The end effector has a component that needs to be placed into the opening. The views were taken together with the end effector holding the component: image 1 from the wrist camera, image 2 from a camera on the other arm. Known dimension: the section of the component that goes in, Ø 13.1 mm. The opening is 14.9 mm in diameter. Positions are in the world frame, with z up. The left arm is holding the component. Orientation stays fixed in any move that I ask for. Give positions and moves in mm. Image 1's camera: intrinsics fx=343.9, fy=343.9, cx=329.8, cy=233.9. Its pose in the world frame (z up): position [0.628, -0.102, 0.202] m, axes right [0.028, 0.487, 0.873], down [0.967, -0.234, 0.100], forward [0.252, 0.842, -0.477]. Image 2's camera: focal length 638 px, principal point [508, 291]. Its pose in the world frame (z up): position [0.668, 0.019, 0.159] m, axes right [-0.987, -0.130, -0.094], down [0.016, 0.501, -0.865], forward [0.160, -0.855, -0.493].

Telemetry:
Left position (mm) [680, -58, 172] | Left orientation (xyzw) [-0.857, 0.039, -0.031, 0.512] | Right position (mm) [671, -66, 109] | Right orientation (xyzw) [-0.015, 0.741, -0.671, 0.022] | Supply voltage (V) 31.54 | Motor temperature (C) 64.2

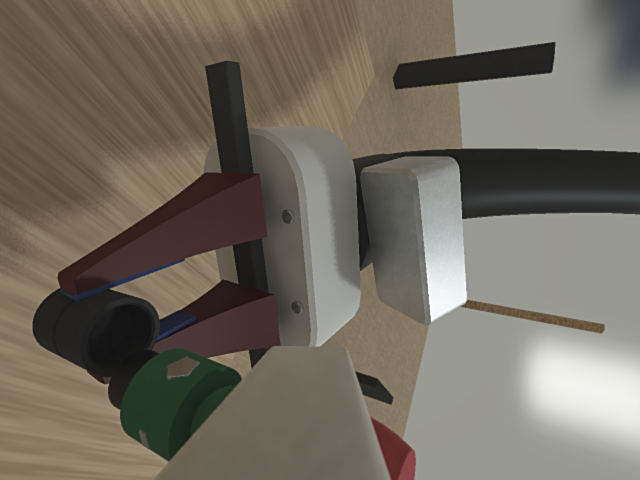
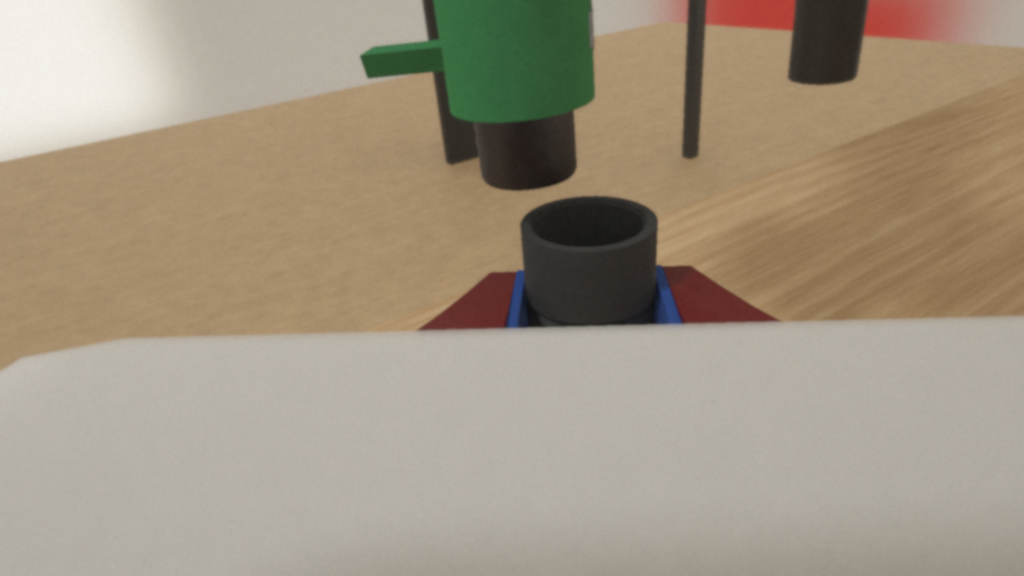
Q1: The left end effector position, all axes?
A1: [680, -58, 172]
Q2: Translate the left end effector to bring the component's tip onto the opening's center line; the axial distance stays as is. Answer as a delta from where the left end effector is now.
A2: [-8, 2, 0]
